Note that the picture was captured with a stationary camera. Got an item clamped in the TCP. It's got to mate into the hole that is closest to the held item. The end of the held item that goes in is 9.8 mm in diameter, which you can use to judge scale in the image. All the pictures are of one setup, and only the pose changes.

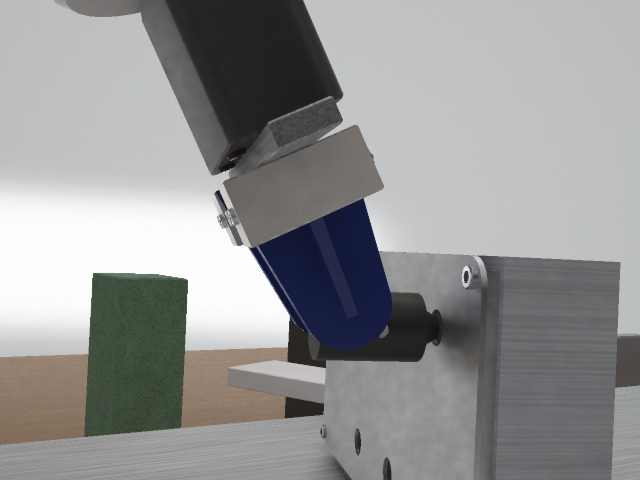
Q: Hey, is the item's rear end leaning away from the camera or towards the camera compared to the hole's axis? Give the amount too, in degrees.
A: 0°
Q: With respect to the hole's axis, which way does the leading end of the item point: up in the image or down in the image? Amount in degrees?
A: 0°
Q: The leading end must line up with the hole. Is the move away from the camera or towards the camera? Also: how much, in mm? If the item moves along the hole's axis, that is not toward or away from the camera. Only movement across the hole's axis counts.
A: 0.0 mm
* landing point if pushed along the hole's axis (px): (435, 327)
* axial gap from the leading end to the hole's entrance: 0.2 mm

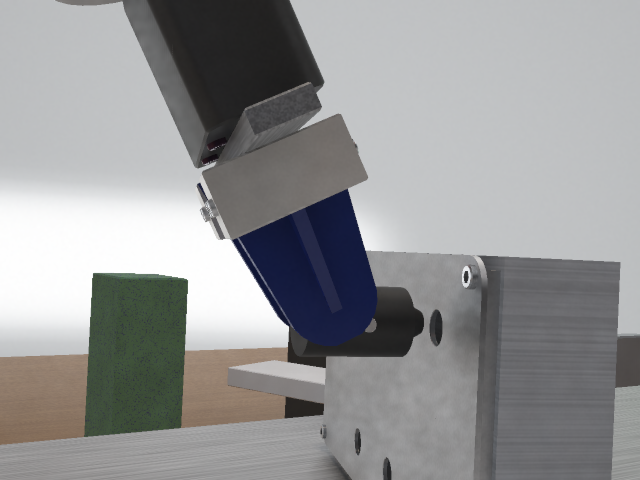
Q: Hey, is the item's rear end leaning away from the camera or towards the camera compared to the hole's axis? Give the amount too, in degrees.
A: 6° towards
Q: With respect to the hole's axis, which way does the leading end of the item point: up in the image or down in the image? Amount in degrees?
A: 0°
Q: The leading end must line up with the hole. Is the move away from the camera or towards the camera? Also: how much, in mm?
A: 1.2 mm away
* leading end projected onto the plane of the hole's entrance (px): (437, 323)
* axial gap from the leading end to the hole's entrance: 5.4 mm

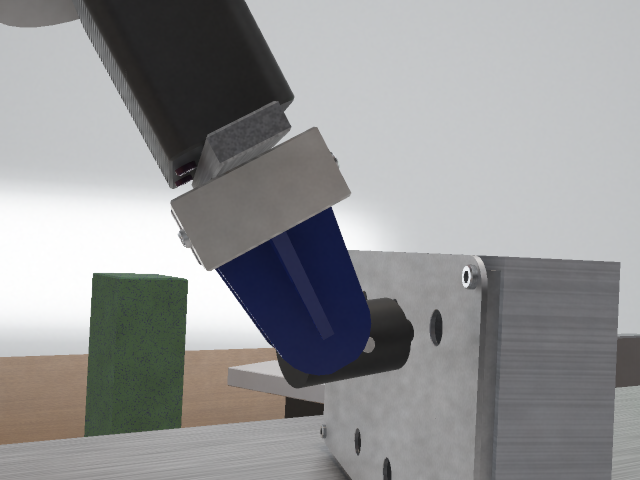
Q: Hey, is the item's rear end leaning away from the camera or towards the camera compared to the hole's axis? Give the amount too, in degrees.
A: 17° towards
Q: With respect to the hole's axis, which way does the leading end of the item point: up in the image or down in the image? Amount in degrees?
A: 9° up
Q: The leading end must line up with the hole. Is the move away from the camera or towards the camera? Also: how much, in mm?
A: 7.2 mm away
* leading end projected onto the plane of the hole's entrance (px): (445, 331)
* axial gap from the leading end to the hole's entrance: 11.0 mm

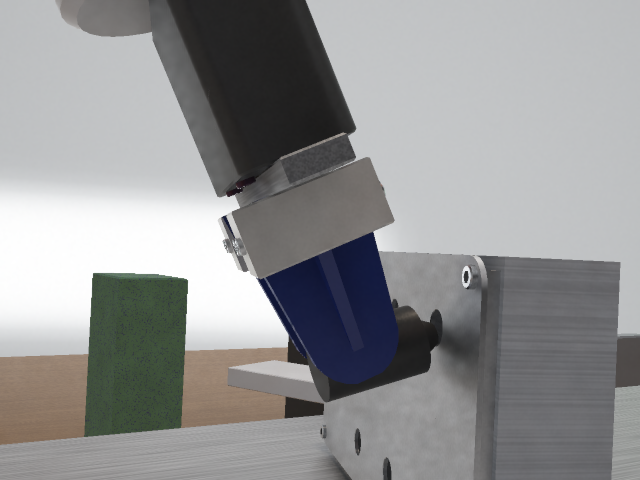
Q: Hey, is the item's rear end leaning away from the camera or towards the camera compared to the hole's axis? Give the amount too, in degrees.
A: 3° towards
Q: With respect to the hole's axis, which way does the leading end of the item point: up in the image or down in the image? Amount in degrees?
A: 16° up
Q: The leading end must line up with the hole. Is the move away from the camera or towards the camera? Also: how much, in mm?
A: 0.7 mm away
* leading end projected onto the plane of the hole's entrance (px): (436, 333)
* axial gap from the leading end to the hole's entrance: 1.1 mm
